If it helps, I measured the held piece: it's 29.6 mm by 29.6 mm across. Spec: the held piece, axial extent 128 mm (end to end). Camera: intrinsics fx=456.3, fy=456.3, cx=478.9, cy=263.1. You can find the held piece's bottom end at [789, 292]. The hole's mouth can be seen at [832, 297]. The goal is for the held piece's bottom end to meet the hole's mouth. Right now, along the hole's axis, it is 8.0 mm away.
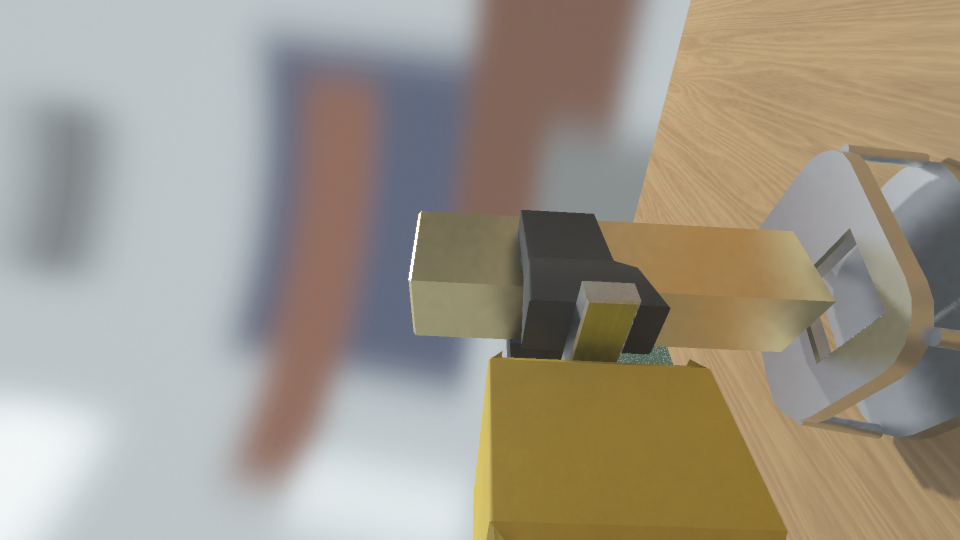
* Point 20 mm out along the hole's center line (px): [767, 287]
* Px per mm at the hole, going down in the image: 3.1
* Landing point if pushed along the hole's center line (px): [814, 296]
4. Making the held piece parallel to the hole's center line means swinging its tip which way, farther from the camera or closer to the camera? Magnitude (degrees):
Closer, 8 deg
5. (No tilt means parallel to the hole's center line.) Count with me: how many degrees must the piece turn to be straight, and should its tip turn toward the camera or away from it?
8 degrees, toward the camera.
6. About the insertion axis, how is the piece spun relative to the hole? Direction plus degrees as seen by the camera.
CCW 3°
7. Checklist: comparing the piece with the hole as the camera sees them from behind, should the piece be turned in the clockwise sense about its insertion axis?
Yes
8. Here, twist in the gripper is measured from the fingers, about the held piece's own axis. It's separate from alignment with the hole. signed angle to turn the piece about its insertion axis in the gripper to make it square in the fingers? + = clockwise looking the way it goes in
-10°
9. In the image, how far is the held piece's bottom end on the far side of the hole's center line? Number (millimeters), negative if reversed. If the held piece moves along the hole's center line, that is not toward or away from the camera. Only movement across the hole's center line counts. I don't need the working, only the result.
10
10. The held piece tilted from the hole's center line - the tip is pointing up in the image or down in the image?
Up
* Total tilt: 10 deg
